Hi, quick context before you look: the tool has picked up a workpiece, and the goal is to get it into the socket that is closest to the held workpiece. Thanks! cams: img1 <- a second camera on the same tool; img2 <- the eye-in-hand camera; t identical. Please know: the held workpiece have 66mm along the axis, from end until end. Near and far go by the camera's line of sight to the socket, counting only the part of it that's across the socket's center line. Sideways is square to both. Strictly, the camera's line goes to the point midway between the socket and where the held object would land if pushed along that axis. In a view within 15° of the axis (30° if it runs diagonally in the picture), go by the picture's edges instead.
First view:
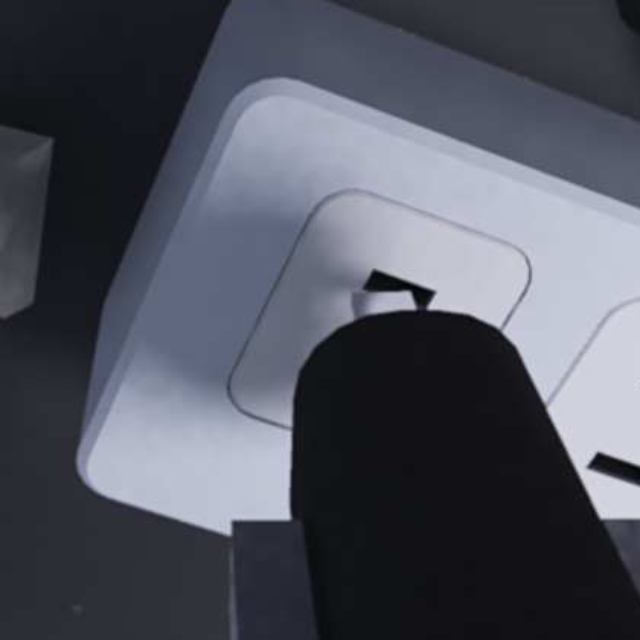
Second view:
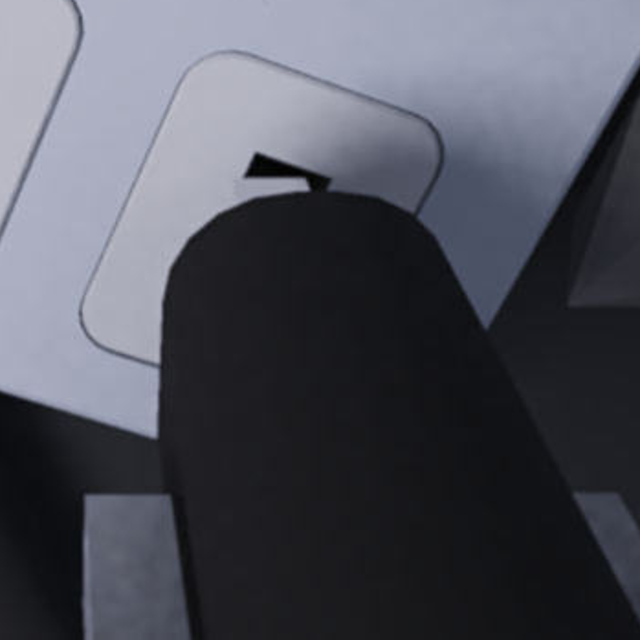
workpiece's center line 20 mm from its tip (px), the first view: (406, 456)
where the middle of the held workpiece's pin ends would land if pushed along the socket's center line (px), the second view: (258, 236)

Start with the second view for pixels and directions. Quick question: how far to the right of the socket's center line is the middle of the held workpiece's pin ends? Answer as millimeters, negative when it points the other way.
0.1

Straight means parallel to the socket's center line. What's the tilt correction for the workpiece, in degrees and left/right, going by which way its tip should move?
3° left

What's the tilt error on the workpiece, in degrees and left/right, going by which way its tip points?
3° right
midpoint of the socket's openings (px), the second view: (258, 237)
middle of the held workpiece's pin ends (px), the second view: (262, 246)
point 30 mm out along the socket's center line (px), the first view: (411, 521)
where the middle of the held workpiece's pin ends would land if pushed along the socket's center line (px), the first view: (373, 336)

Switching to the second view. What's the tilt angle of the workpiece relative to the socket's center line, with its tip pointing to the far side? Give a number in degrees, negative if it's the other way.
-2

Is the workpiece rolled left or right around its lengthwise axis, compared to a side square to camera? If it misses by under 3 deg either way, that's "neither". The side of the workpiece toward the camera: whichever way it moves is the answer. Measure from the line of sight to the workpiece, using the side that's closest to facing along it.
right
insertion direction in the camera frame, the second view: [-0.03, -0.39, 0.92]
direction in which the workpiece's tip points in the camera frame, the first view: [0.01, -0.44, 0.90]

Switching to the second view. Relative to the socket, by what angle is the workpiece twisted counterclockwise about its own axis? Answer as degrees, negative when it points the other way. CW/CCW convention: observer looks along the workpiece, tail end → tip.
21

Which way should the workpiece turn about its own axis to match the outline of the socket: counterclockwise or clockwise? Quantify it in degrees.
clockwise, 21 deg
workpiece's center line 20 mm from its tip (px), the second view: (301, 374)
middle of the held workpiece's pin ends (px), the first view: (375, 346)
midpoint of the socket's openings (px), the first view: (374, 335)

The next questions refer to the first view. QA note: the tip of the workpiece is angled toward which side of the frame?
Left
